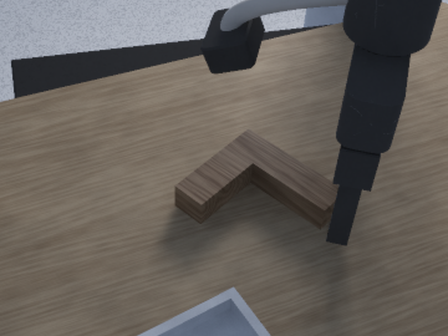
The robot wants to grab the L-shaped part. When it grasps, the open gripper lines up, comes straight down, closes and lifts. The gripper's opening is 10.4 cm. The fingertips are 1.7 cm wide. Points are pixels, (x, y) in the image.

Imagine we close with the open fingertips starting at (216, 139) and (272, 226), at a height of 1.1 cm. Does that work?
Yes
